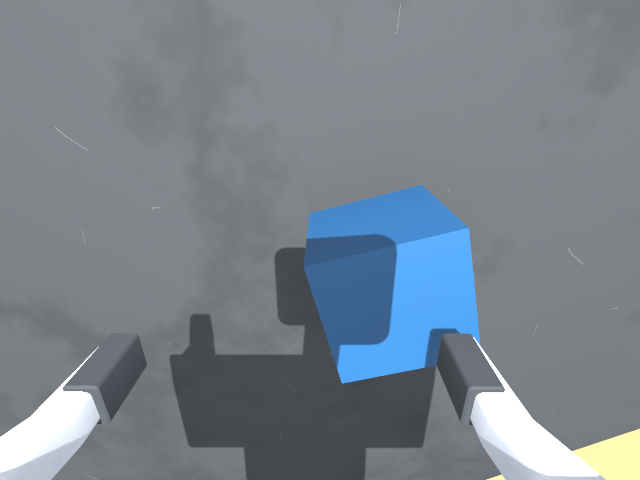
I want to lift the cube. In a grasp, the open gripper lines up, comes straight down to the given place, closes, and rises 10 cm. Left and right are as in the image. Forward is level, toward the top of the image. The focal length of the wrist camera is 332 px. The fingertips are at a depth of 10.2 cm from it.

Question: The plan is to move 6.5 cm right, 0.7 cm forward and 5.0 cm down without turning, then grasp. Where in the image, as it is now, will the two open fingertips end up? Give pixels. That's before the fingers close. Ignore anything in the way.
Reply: (345, 258) and (554, 258)

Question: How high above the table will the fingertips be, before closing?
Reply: 0.9 cm

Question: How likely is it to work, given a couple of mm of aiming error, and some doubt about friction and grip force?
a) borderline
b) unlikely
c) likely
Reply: b
